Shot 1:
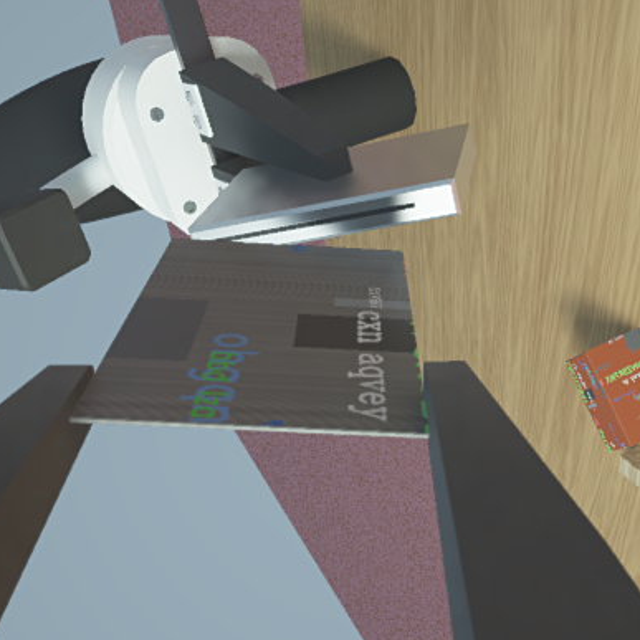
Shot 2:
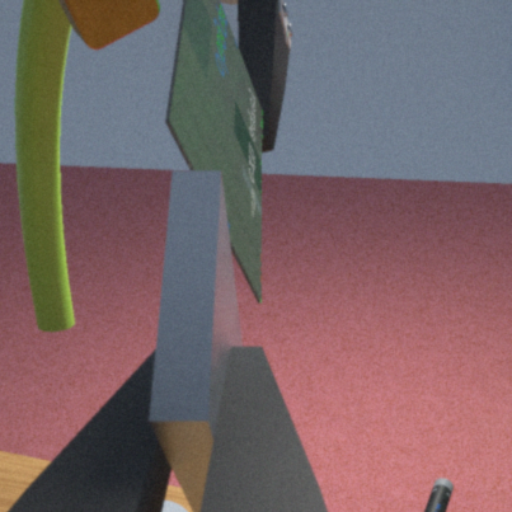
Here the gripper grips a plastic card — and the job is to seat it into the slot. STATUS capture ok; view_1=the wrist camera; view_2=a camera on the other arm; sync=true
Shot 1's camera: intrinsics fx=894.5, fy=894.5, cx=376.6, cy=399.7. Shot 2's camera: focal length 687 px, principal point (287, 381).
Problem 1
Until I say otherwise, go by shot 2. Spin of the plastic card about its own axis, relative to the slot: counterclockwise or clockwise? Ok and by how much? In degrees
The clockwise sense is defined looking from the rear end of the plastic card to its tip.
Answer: 17° clockwise

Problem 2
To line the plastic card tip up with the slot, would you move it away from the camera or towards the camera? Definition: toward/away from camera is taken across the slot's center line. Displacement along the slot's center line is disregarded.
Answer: Away

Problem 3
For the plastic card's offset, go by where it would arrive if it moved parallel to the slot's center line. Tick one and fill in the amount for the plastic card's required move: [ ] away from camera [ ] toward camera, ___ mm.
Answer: Away from camera, 3.0 mm

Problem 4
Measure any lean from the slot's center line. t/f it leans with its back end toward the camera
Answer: false

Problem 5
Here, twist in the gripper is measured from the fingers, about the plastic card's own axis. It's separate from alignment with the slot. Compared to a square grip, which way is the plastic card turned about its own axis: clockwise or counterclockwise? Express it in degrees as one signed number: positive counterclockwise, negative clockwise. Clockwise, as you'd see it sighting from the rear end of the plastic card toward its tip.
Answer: -4
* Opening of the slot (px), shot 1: (306, 224)
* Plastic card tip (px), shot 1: (288, 245)
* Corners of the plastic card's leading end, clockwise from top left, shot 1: (178, 237), (396, 250), (396, 253), (178, 241)
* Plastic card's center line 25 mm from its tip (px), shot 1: (280, 283)
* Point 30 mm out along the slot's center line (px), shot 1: (274, 274)
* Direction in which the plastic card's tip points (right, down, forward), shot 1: [-0.02, -0.47, 0.88]
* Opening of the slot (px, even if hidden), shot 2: (212, 265)
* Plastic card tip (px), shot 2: (219, 225)
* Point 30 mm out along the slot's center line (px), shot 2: (218, 161)
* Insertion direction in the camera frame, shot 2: [0.00, 0.90, -0.43]
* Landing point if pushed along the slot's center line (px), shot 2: (218, 257)
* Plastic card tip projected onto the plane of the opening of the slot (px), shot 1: (297, 232)

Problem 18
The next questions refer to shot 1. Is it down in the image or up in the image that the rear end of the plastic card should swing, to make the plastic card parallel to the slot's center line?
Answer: Down

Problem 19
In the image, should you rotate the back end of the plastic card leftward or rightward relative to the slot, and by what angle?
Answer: Leftward, 11°

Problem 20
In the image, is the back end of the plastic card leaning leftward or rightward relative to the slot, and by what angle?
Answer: Rightward, 11°
